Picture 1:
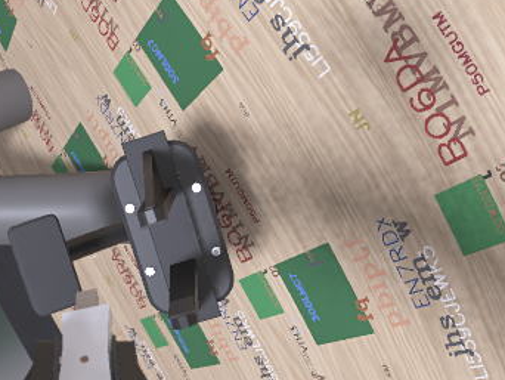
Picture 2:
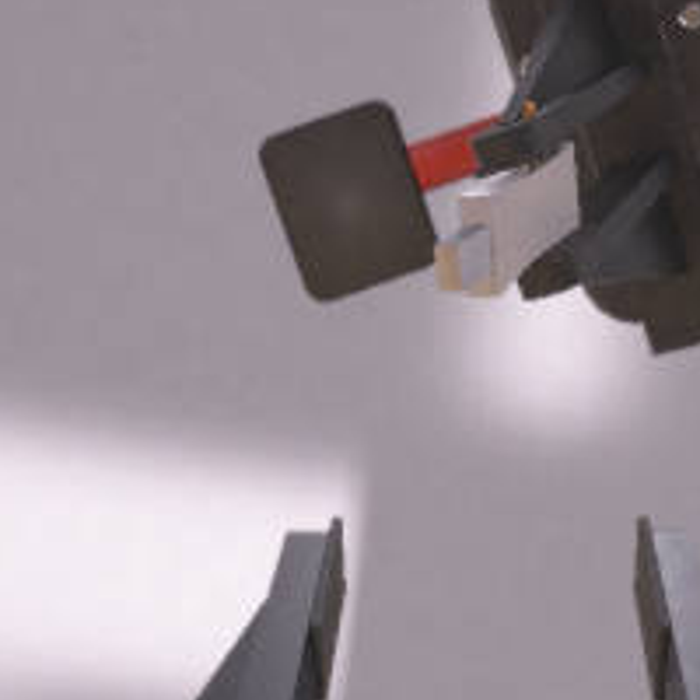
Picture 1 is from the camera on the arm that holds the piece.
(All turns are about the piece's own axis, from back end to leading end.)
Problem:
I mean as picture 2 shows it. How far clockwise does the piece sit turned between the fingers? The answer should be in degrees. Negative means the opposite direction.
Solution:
13.8

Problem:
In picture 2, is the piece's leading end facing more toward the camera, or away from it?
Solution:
Toward
